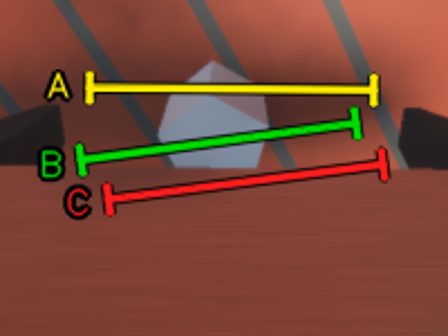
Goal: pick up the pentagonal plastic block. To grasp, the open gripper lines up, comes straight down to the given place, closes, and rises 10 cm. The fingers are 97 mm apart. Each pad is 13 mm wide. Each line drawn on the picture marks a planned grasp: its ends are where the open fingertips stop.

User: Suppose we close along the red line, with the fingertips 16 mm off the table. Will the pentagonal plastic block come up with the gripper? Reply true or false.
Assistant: false
